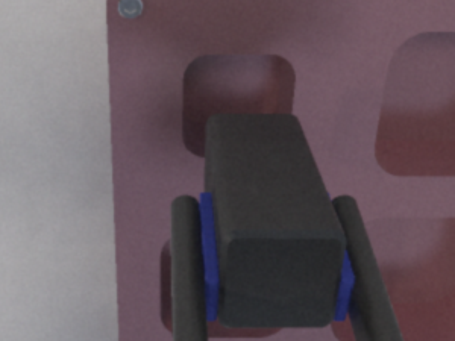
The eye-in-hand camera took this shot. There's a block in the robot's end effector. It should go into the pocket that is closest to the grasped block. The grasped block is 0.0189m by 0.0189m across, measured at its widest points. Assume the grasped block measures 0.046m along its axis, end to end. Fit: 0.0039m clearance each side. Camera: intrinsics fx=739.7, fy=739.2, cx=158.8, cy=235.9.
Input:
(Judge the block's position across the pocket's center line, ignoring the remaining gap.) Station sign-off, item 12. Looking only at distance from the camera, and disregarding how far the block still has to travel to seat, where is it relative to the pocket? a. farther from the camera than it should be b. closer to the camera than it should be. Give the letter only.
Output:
b
